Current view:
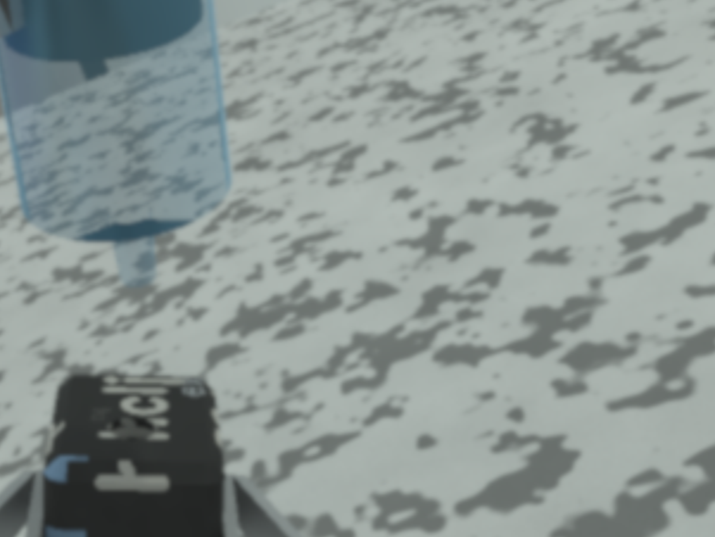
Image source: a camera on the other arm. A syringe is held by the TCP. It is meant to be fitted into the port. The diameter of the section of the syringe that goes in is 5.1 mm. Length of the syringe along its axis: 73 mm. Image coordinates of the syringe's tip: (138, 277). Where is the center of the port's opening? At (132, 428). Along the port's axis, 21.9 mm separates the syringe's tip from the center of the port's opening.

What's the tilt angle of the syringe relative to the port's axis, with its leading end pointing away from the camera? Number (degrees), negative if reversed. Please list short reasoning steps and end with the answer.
If it were straight, the syringe would be seen about 71° from end-on
It's seen about 59° from end-on
Its rear end leans 71 - 59 = 12° nearer to the camera, so its leading end points further from the camera
So: 12
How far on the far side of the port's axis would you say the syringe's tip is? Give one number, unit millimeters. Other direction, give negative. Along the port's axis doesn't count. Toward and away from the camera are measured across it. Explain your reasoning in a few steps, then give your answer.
Leading end at (138, 277), port at (132, 428)
Gap along the axis ≈ 21.9 mm
Pushed straight in, it lands at (134, 457)
Its miss has a component of 29.5 px nearer to the camera
Scale that way ≈ 3.77 px/mm
Offset = 29.5 / 3.77 = 7.8 mm
So: -7.8
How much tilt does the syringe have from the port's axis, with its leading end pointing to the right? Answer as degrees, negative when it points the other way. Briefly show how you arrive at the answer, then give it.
Leading end at (138, 277)
30 mm back along its center line: (104, 31)
If it were straight, that would be at (144, 14)
The difference has a component of 38.9 px to the left
At about 9.37 px/mm, that's 38.9 / 9.37 = 4.2 mm
Its rear end leans asin(4.2 / 30) = 8° that way, so its leading end points to the right
So: 8
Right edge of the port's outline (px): (157, 428)
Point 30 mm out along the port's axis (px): (138, 189)
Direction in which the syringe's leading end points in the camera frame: [0.12, 0.91, 0.39]
